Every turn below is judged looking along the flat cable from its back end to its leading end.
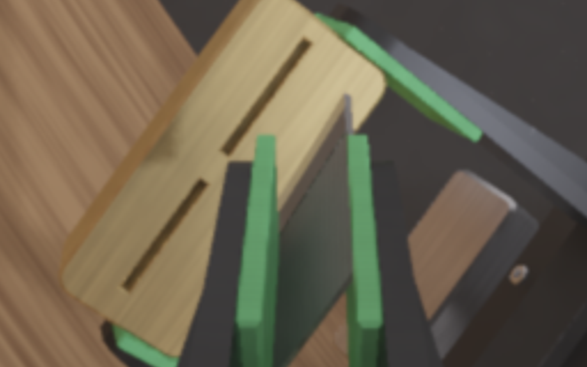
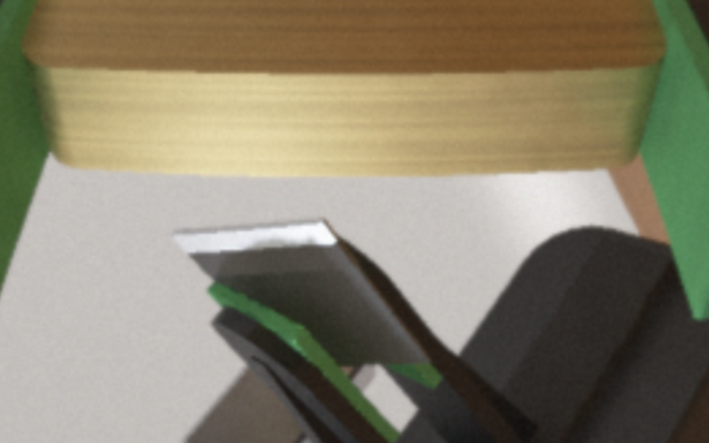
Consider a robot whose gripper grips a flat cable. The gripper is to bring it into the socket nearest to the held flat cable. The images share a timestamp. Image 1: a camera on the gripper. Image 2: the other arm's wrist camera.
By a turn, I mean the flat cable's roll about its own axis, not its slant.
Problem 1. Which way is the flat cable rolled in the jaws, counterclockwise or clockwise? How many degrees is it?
clockwise, 28 deg
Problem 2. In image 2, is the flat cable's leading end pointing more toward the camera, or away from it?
toward
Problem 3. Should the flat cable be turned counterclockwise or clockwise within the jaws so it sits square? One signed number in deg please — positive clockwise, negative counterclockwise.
-28
